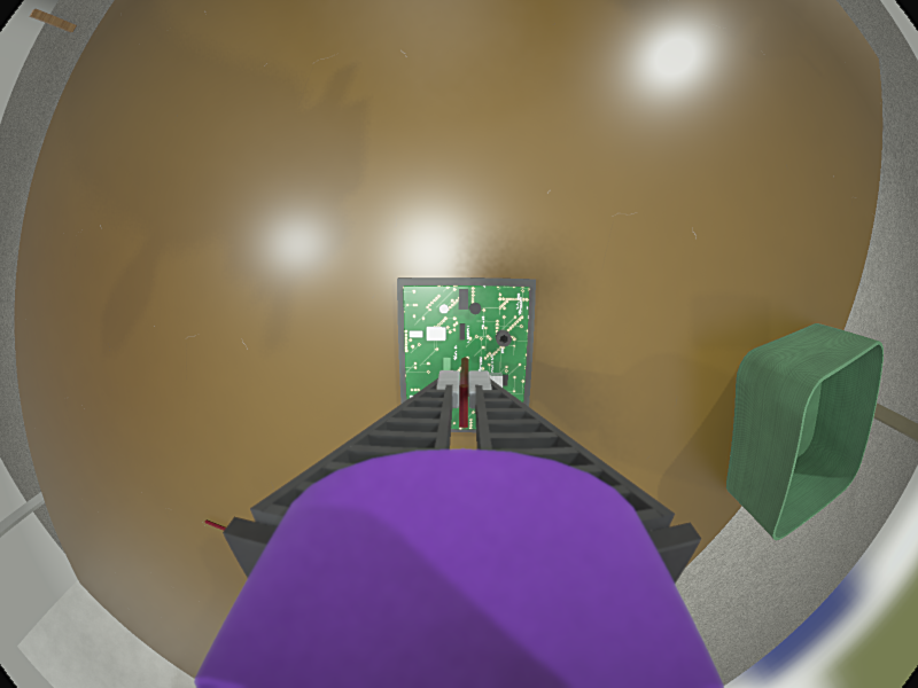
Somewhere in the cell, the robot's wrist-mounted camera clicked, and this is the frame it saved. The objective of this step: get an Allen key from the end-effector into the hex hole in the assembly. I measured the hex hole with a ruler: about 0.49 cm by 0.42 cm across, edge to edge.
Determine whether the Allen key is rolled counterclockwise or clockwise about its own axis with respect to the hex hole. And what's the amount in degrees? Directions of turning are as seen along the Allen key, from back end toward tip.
Can't tell exactly from this view: somewhere between 11° clockwise and 23° counterclockwise. I'd look again from closer, or from another side.
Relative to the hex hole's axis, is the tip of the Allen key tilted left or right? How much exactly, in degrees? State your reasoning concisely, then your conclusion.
Tip at [464, 360]
30 mm back along its center line: [464, 378]
If it were straight, that would be at [464, 378]
The difference has a component of 0.0 px right
At about 2.24 px/mm, that's 0.0 / 2.24 = 0.0 mm
Its back end leans asin(0.0 / 30) = 0° that way
=> 0°
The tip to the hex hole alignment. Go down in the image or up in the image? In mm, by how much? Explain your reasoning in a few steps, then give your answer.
Tip at [464, 360], hex hole at [503, 339]
Gap along the axis ≈ 1.6 mm
Pushed straight in, it lands at [465, 359]
Its miss has a component of 20.6 px down in the image
Scale that way ≈ 1.83 px/mm
Offset = 20.6 / 1.83 = 11.3 mm
=> Up, 11.3 mm
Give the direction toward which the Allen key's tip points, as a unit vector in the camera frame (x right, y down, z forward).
[0.02, -0.23, 0.97]
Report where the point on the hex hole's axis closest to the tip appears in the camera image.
[504, 339]
